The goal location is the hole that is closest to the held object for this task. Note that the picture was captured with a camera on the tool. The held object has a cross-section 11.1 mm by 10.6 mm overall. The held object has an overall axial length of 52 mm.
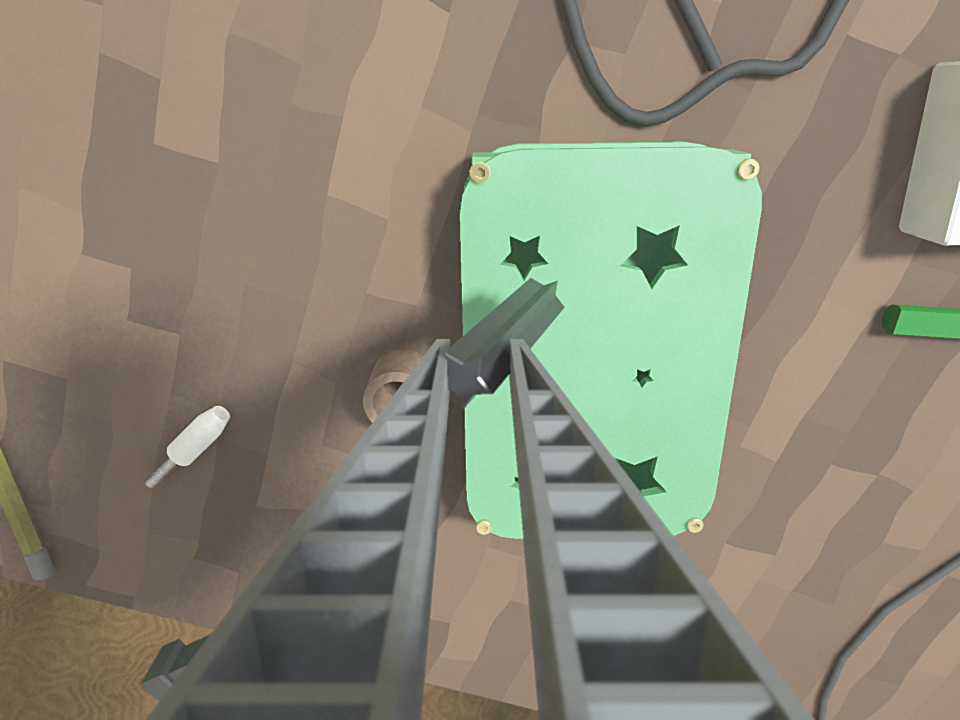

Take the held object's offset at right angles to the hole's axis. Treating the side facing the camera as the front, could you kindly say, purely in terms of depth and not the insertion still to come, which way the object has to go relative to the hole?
Toward the front
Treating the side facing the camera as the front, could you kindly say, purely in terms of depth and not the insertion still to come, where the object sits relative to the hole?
Behind it
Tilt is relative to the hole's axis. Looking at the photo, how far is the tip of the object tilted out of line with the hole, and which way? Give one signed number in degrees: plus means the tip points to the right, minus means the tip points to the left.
20°
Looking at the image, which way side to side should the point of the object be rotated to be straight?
Left
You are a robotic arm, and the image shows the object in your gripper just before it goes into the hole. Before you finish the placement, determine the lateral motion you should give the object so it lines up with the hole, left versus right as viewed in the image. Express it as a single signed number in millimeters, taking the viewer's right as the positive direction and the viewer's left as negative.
-1.8 mm
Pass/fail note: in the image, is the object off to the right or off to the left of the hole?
Off to the right
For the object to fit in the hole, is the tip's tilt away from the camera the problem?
Yes
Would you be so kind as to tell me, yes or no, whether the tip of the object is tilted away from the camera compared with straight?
Yes
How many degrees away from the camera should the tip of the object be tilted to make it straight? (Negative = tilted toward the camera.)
-7°
